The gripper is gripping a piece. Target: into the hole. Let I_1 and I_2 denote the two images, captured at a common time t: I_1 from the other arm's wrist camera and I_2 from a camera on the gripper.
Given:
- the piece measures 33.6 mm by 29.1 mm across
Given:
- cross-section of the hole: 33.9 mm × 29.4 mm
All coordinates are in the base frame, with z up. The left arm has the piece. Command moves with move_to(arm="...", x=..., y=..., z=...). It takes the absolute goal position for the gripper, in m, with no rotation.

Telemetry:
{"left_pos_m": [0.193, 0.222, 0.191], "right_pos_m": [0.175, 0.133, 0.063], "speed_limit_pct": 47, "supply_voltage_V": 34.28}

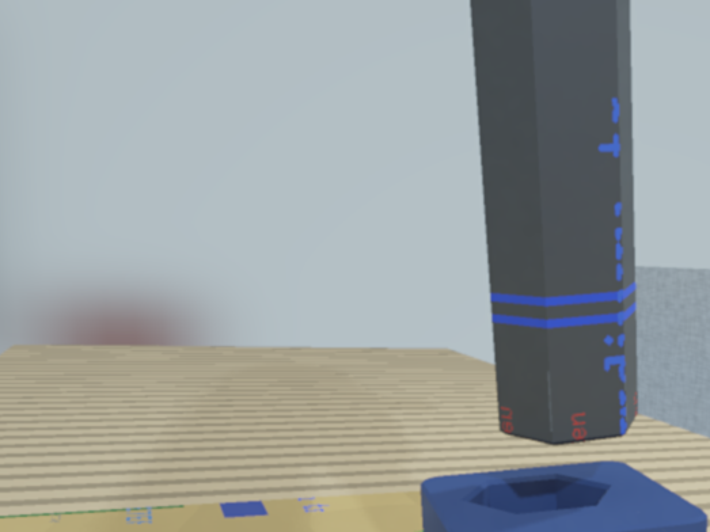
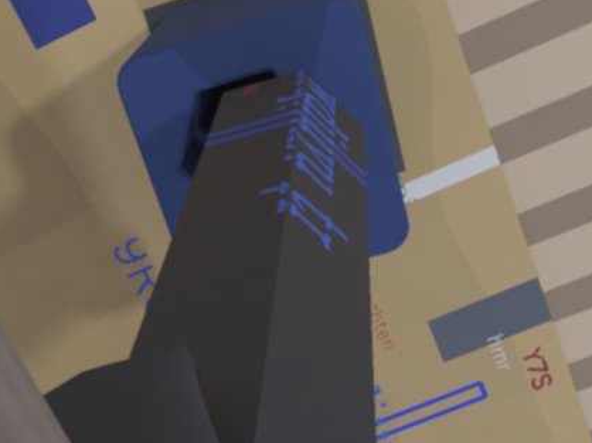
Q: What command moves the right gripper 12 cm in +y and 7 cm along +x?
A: move_to(arm="right", x=0.245, y=0.253, z=0.063)
